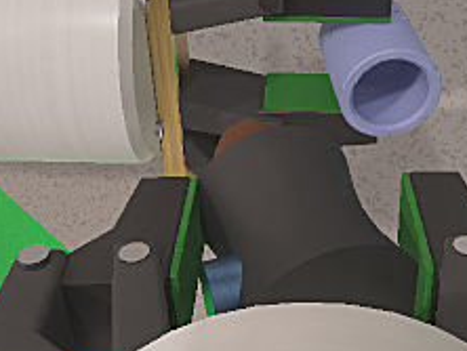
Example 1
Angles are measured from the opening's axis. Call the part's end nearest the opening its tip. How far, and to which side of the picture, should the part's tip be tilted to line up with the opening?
10.9° to the right
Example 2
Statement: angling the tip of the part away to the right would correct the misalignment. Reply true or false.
true
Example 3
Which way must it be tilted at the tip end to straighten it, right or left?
right
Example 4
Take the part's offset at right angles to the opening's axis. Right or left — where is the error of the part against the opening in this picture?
Left
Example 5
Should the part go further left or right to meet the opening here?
right
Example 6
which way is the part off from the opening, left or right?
left
